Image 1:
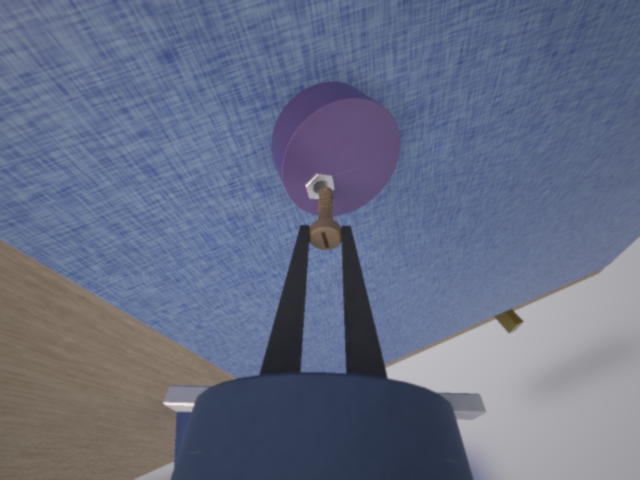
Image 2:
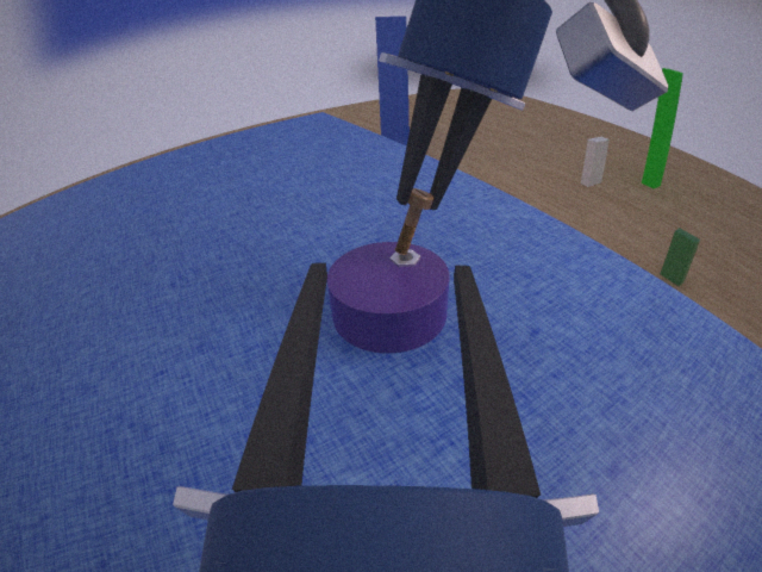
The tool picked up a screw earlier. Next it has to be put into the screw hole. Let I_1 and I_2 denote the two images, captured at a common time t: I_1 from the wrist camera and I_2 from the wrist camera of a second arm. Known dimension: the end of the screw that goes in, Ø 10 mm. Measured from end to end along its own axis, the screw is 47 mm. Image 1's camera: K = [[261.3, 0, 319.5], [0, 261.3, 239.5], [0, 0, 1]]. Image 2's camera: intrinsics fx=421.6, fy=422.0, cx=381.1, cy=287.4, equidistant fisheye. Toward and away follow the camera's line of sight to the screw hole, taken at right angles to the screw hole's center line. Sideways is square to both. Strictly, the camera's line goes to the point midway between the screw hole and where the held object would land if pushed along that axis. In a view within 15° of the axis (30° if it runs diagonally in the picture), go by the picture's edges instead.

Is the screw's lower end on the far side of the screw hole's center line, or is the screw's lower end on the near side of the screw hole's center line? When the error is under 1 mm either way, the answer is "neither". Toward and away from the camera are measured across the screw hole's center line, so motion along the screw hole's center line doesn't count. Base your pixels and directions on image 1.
far side
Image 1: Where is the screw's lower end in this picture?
(326, 192)
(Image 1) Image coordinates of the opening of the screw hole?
(320, 187)
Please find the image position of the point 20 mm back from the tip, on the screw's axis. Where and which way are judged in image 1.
(325, 210)
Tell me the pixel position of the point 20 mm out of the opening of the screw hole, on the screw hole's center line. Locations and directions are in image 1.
(330, 204)
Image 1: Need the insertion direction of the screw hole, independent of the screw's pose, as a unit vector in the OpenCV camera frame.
[-0.32, -0.67, 0.67]
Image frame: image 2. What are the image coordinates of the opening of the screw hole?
(405, 256)
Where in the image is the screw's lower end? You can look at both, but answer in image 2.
(400, 251)
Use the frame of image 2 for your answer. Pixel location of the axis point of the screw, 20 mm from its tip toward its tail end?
(409, 227)
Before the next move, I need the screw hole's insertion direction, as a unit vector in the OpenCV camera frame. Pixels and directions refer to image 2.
[0.04, 0.80, 0.60]
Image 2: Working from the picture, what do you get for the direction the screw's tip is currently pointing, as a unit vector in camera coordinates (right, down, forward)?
[-0.28, 0.83, 0.48]
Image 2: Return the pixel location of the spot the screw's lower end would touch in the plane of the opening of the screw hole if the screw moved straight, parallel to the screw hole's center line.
(401, 255)
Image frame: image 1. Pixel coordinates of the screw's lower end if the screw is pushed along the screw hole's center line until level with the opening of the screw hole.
(324, 189)
